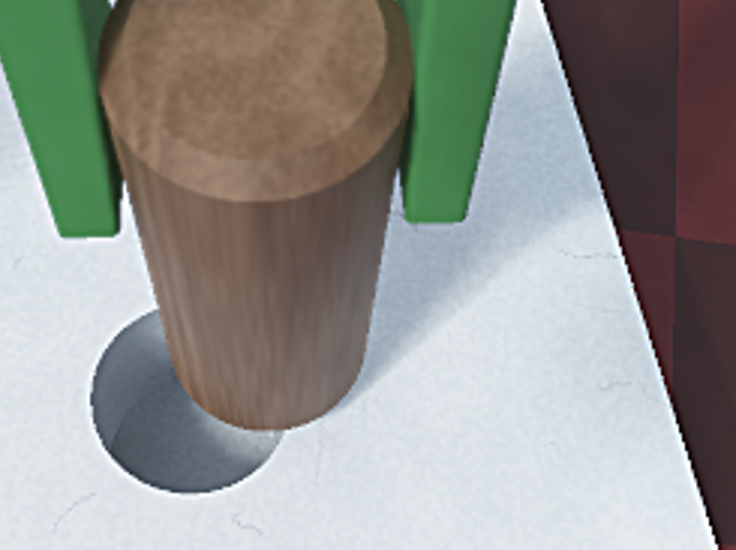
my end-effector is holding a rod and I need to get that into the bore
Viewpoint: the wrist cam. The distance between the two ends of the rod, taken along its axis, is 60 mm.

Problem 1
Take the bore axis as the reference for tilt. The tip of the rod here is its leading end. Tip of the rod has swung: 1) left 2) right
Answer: 2
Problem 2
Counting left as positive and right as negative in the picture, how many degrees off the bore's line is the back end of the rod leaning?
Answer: 3.2°
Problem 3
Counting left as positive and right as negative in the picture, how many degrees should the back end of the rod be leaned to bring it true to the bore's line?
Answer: -3.2°
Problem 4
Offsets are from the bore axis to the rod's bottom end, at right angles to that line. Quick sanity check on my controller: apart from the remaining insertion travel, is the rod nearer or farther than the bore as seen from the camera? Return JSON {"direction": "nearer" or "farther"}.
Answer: {"direction": "farther"}
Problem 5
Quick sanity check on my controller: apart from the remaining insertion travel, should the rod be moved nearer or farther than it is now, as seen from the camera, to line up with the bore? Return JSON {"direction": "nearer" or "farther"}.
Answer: {"direction": "nearer"}
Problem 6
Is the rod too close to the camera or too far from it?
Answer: Too far
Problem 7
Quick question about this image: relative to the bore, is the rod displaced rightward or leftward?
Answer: It's displaced rightward.
